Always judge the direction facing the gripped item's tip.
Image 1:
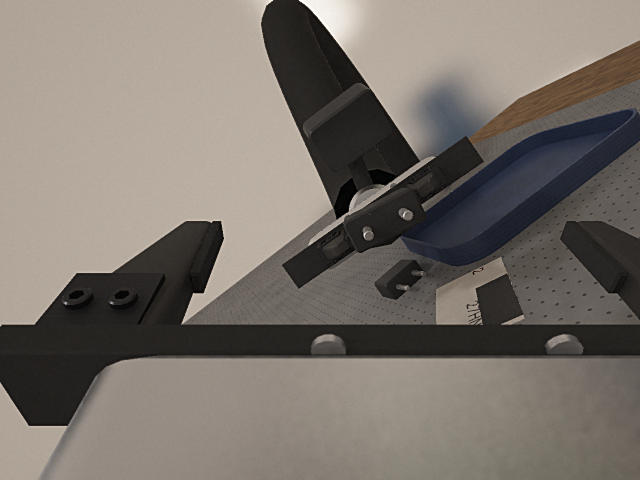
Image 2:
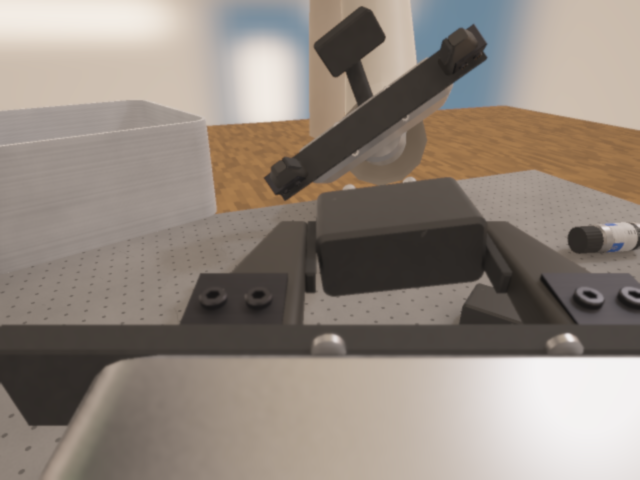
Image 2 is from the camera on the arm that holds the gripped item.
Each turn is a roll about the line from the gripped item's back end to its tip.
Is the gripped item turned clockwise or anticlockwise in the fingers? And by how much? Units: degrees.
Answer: 8 degrees clockwise

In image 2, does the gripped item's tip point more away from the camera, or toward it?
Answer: Away

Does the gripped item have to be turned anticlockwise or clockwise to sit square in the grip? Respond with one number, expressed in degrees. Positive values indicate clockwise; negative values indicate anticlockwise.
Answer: -8
